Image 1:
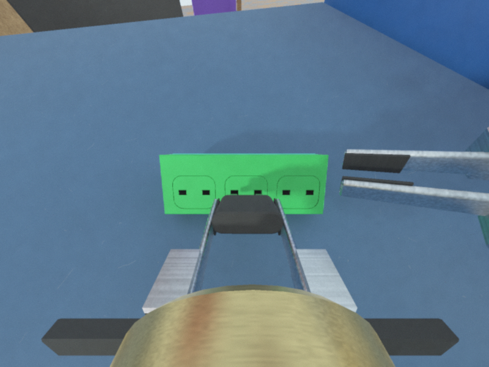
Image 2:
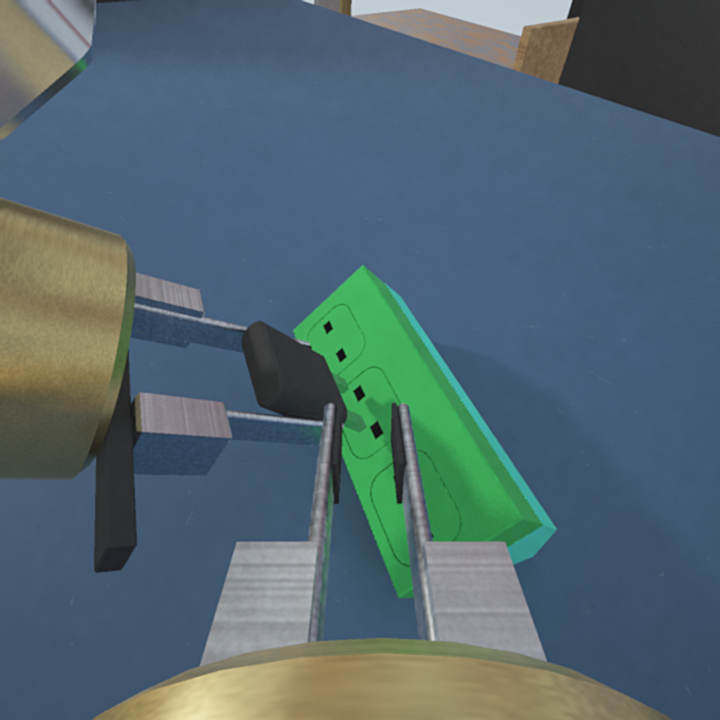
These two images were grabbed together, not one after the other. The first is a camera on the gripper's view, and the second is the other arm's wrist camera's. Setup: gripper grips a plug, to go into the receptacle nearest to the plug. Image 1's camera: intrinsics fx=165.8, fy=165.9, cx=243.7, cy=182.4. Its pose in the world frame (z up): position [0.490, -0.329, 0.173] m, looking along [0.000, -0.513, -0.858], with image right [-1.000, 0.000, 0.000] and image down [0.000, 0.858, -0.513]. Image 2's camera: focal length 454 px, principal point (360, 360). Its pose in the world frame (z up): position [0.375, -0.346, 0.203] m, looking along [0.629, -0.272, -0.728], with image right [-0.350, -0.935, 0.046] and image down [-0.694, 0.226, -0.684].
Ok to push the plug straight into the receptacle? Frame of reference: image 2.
Yes. It's lined up and straight, so push it straight in.

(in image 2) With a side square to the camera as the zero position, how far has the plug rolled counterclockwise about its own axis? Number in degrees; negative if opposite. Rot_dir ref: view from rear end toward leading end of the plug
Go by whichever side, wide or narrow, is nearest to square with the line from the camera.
-32.3
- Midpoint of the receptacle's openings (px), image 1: (246, 192)
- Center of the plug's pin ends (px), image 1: (246, 196)
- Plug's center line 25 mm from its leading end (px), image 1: (246, 205)
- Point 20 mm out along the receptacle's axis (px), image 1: (246, 198)
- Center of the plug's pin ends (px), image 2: (352, 405)
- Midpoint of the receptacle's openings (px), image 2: (367, 411)
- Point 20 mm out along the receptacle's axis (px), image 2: (340, 398)
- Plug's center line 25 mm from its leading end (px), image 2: (315, 387)
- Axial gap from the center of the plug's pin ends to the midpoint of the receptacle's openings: 11 mm
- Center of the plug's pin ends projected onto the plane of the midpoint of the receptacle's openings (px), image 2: (366, 411)
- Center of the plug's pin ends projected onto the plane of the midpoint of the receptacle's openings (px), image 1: (246, 193)

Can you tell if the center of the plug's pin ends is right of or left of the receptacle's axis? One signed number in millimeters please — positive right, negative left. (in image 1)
0
